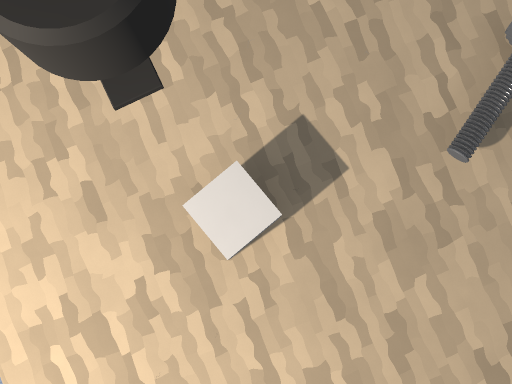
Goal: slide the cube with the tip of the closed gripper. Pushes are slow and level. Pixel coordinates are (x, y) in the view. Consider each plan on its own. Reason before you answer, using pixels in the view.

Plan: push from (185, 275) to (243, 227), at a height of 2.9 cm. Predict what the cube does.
Center of mass: (233, 211)
Looking along the push, its line passes 1.4 cm right of the center of mass.
Pushing on the right turns it counterclockwise.
Answer: It slides, and turns counterclockwise by about 25° (seen from above).

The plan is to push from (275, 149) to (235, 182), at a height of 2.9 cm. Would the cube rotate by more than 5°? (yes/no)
Center of mass: (233, 211)
Looking along the push, its line passes 1.6 cm right of the center of mass.
Pushing on the right turns it counterclockwise.
Answer: yes

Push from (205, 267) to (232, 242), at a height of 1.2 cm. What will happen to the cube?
Center of mass: (233, 211)
Looking along the push, its line passes 1.6 cm right of the center of mass.
Pushing on the right turns it counterclockwise.
Answer: It slides, and turns counterclockwise by about 15° (seen from above).
